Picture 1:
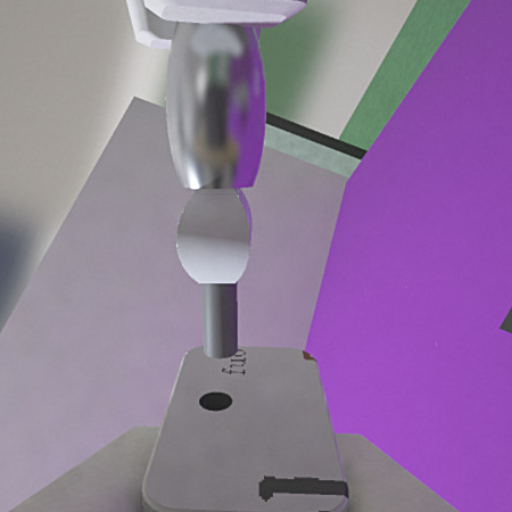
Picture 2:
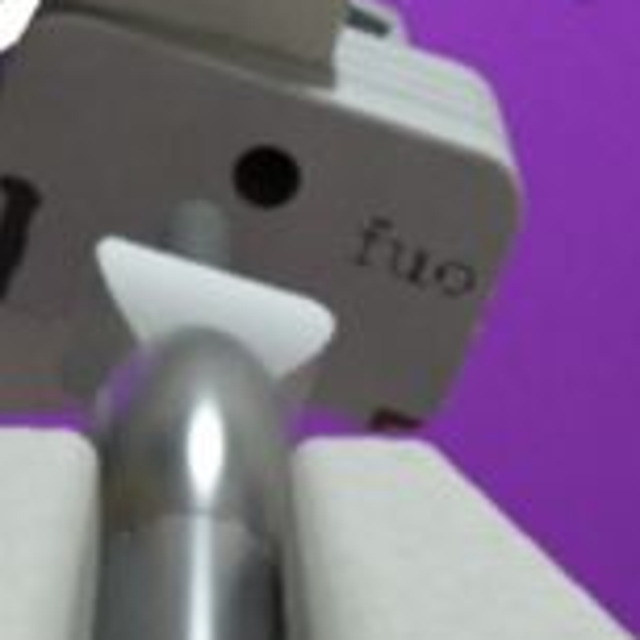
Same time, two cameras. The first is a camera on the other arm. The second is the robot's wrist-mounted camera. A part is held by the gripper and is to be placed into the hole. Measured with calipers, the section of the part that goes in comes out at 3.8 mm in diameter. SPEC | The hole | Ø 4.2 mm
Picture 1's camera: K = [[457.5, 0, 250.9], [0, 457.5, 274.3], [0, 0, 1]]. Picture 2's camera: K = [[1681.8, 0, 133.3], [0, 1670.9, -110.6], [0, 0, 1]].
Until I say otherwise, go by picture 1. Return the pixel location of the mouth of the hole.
[215, 401]
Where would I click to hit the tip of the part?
[220, 351]
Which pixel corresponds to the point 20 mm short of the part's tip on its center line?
[217, 166]
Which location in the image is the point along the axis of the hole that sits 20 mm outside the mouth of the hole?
[217, 244]
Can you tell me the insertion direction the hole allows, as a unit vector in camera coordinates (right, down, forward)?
[-0.03, 0.95, 0.31]
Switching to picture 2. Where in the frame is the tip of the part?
[195, 230]
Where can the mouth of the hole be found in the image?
[266, 177]
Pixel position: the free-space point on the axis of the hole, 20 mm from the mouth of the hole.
[253, 337]
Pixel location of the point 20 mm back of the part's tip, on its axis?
[192, 419]
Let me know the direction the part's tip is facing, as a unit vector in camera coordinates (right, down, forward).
[0.04, -0.22, 0.98]
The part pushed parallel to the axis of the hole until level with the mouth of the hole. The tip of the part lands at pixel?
[206, 169]
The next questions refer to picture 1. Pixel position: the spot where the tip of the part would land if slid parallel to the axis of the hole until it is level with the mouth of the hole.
[219, 418]
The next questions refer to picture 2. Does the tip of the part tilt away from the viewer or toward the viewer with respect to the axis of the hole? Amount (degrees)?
1° away
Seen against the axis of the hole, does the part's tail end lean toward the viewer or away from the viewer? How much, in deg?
1° toward
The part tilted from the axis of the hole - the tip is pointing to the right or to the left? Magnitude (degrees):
4° left
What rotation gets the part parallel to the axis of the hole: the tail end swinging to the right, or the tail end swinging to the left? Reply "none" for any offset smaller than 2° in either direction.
left
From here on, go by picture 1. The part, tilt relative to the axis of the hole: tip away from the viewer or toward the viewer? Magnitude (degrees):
3° toward
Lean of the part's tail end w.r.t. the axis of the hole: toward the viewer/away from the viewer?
away
